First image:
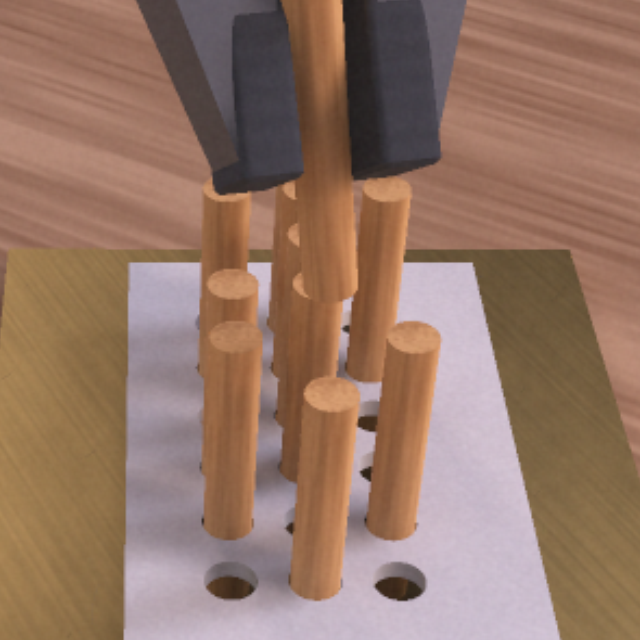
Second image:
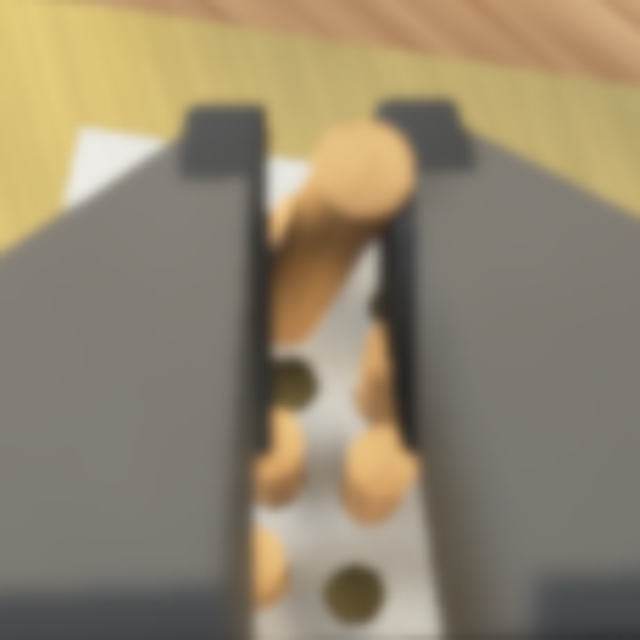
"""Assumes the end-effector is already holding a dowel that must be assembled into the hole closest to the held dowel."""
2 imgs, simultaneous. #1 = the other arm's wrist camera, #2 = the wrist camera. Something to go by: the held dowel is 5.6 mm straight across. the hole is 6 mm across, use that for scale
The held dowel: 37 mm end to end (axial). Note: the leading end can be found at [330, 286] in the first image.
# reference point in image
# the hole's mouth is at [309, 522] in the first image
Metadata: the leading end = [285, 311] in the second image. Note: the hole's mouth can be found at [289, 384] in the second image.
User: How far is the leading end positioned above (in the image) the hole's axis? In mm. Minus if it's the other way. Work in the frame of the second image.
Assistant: 0.1
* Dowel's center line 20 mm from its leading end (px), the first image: [319, 120]
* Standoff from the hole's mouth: 33.5 mm
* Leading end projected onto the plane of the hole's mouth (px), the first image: [310, 522]
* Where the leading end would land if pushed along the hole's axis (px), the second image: [288, 383]
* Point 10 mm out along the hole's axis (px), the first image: [314, 457]
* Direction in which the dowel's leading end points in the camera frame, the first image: [0.13, 0.73, 0.67]
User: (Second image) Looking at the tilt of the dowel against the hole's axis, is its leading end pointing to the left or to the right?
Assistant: Left
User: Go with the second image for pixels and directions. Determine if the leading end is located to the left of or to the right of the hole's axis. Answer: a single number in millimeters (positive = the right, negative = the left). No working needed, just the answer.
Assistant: -0.1
